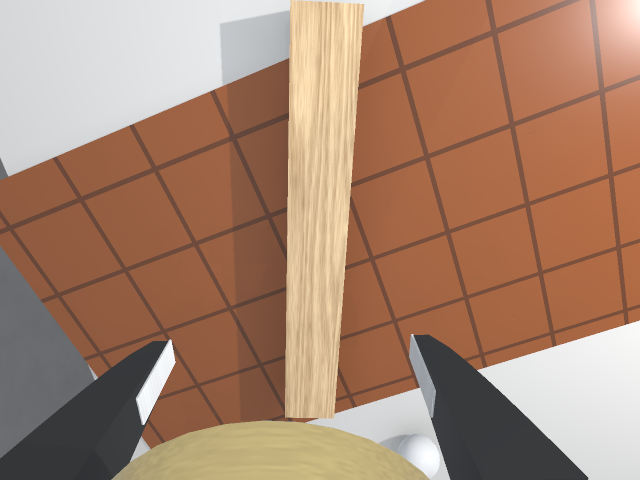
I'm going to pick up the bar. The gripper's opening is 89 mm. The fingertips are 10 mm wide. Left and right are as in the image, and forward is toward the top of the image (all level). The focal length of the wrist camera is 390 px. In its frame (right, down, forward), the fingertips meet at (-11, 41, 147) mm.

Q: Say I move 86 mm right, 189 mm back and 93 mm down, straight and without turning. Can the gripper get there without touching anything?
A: Yes
